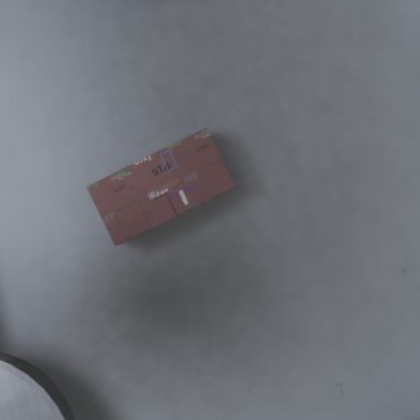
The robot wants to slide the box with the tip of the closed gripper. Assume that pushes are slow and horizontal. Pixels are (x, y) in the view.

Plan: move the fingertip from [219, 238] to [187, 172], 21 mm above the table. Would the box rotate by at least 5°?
Yes.

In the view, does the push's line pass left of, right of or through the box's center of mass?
Right of it

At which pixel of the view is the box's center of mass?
[162, 187]
